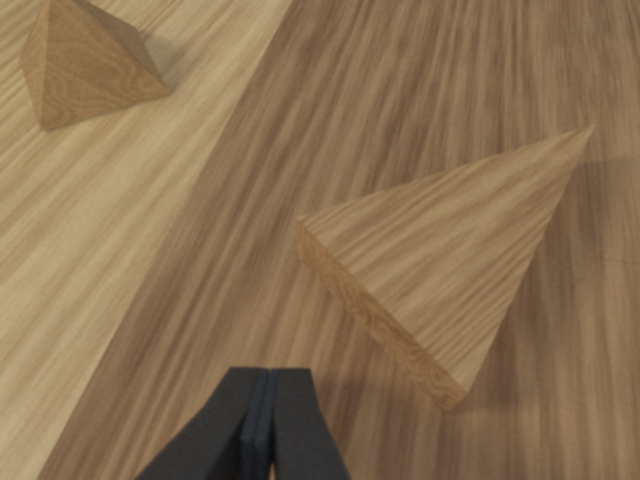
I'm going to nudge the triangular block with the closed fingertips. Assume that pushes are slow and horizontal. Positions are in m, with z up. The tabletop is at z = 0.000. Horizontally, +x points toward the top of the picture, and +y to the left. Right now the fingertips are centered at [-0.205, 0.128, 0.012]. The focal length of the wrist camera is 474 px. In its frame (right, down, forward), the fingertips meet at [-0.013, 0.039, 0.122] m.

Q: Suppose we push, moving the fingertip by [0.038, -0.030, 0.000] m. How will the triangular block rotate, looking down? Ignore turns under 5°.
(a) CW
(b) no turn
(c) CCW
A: a

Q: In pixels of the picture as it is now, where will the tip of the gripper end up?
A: [377, 266]

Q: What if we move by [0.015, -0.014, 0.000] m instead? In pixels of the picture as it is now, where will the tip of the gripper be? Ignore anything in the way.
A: [323, 338]

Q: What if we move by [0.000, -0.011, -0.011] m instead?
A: [312, 403]

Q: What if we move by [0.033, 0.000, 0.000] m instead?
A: [277, 277]

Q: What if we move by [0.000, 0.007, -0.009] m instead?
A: [247, 400]
